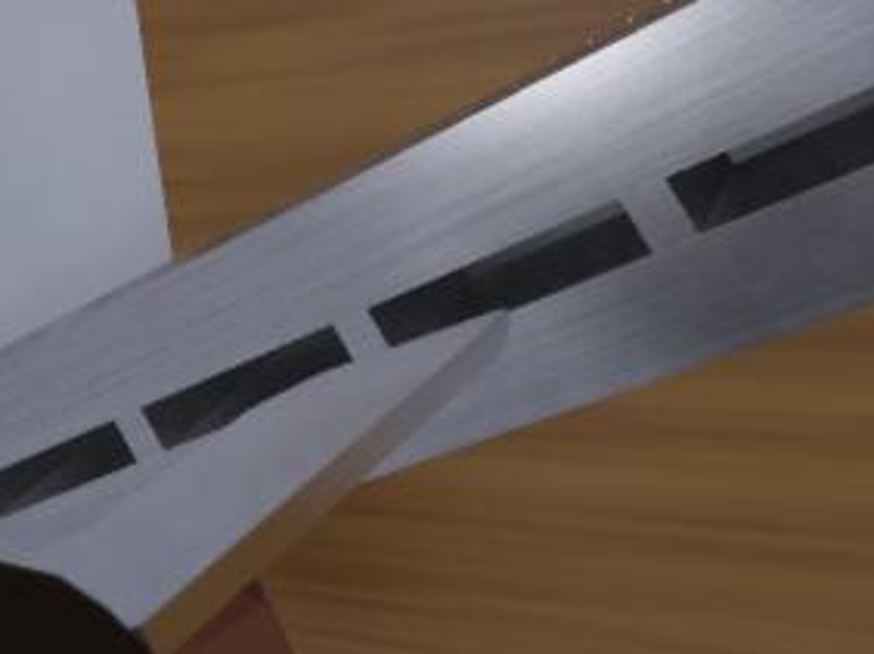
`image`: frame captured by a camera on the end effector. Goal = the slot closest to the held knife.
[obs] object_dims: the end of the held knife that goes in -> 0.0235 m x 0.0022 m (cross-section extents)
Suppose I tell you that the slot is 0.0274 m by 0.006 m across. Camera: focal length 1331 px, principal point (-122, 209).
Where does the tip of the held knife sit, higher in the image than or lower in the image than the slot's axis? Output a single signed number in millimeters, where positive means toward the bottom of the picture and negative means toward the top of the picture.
-1.8
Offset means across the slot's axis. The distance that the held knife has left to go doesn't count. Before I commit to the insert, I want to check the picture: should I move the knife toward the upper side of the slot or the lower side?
Move it toward the lower side in the picture.
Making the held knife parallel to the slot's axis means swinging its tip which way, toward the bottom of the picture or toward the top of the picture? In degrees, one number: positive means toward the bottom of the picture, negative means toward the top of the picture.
+4.5
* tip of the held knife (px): (408, 348)
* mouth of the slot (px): (500, 282)
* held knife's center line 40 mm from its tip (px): (145, 560)
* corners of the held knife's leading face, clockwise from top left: (317, 374), (504, 307), (511, 319), (323, 385)
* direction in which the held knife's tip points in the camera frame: [0.69, -0.28, 0.66]
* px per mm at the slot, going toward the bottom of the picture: 9.4
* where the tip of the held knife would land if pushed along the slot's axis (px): (488, 263)
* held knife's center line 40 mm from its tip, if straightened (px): (223, 546)
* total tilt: 8.9°
